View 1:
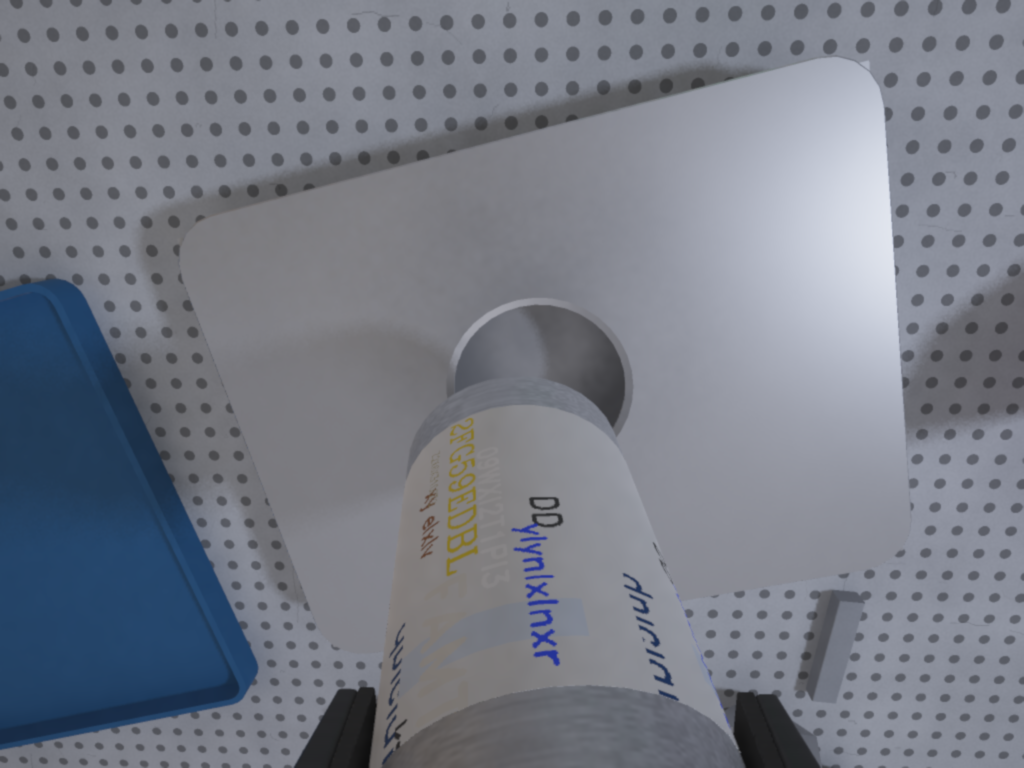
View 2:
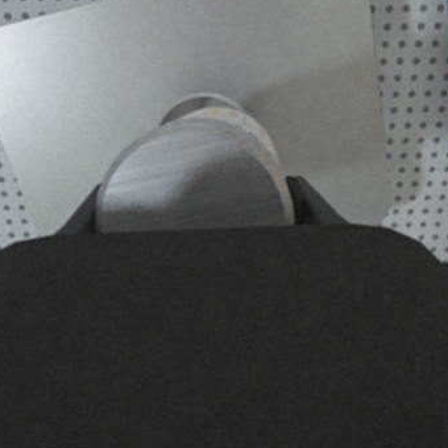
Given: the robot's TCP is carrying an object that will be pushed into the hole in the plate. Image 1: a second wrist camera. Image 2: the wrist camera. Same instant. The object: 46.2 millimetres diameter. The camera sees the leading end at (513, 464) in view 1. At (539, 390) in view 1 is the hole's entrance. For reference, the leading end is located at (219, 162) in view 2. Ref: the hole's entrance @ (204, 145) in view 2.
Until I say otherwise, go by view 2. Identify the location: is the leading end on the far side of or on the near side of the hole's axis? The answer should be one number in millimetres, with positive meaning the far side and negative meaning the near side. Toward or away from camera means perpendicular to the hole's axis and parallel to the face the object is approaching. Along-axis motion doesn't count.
-4.0
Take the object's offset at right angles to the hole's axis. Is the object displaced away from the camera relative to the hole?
No
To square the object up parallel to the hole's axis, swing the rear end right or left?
right
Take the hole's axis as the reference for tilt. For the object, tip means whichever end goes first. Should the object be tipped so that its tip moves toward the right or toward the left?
Its tip should move toward the left.
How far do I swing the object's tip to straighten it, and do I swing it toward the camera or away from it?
11°, toward the camera
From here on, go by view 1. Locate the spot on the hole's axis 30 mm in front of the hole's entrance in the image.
(537, 430)
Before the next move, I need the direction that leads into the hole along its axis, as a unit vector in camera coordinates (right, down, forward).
[0.05, -0.30, 0.95]
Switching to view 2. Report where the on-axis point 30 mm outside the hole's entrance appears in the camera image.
(205, 166)
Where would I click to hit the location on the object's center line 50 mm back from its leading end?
(207, 188)
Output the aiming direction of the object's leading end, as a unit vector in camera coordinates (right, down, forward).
[0.10, -0.17, 0.98]
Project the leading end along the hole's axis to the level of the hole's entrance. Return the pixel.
(215, 135)
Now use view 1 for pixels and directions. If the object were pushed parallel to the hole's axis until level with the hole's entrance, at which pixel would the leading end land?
(520, 405)
